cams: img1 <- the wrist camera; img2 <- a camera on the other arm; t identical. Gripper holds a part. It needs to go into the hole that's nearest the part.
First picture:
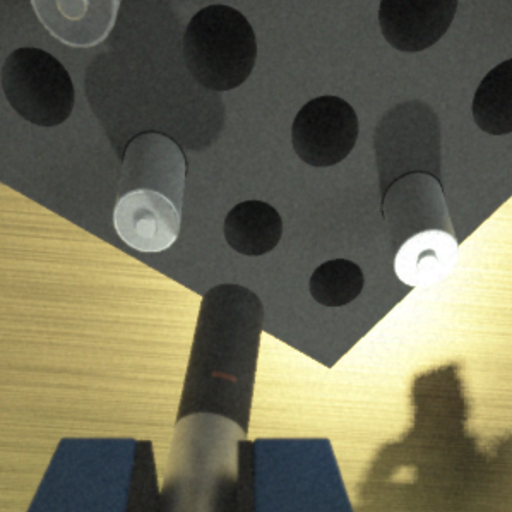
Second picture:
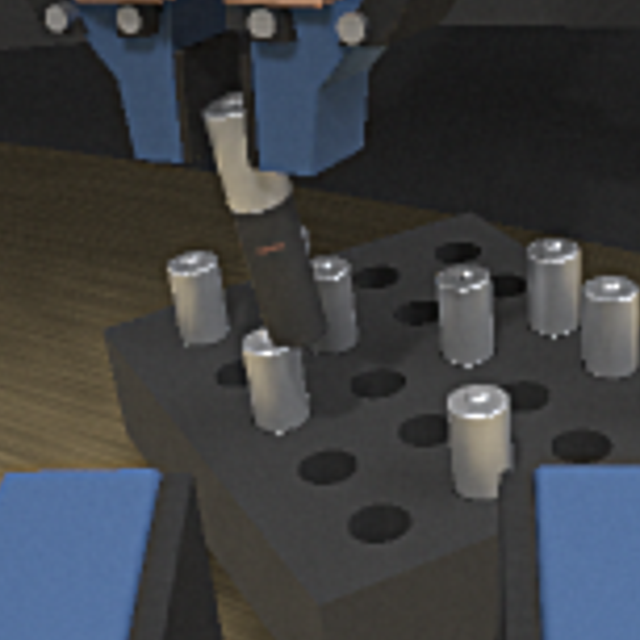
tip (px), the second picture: (299, 334)
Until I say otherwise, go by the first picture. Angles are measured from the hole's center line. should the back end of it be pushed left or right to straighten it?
right
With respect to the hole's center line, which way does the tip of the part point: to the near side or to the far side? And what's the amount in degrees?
near side, 3°
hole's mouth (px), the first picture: (253, 229)
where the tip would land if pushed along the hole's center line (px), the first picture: (234, 218)
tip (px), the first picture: (232, 309)
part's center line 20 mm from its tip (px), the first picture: (216, 401)
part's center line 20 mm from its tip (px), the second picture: (270, 233)
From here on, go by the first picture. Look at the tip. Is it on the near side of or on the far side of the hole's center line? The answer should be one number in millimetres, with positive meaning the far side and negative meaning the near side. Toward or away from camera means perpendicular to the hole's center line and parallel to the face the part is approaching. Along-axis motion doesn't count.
-2.1
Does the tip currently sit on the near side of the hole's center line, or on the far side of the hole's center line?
near side
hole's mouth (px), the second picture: (327, 467)
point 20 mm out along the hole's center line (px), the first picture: (253, 297)
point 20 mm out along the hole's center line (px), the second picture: (314, 373)
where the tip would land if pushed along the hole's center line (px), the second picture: (317, 457)
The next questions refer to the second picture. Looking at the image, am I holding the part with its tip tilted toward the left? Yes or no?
No
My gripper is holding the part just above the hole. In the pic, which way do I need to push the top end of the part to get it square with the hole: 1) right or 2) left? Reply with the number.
1
